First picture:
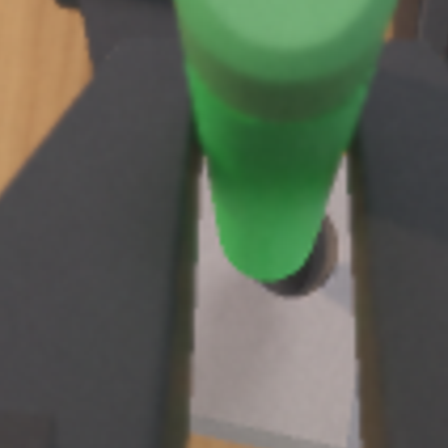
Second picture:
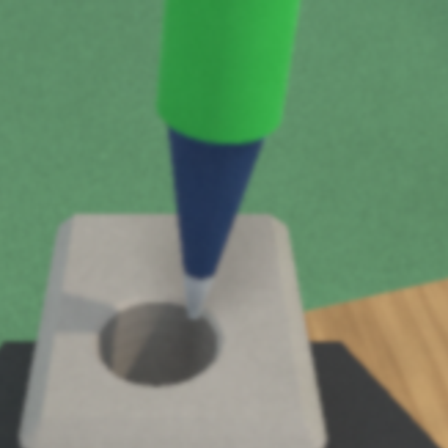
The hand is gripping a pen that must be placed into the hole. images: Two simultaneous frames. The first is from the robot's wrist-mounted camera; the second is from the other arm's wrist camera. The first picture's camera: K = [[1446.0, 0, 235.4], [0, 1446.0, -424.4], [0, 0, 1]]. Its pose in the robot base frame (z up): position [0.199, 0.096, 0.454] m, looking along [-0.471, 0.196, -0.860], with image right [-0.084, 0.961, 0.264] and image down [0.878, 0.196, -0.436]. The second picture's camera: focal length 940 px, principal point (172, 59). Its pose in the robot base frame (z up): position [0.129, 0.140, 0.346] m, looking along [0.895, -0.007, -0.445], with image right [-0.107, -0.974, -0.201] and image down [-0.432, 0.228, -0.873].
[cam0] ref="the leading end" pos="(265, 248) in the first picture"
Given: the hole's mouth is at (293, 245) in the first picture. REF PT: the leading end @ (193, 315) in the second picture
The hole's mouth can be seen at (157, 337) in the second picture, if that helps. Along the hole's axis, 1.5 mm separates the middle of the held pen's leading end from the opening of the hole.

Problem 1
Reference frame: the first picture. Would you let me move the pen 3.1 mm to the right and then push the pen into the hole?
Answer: Not yet. Tilt the pen's back end 4° to the right and 2° toward the bottom of the picture, pivoting on its leading end. Then make that move, and guide it straight in.
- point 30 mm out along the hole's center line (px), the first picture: (326, 226)
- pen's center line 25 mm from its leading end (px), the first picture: (267, 219)
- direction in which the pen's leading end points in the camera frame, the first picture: [0.01, 0.51, 0.86]
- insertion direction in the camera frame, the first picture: [-0.06, 0.47, 0.88]
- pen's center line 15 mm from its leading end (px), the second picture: (212, 162)
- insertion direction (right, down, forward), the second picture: [0.00, 0.90, 0.43]
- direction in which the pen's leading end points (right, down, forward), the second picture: [-0.08, 0.89, 0.46]
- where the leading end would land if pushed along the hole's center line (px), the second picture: (193, 329)
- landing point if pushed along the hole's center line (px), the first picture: (264, 249)
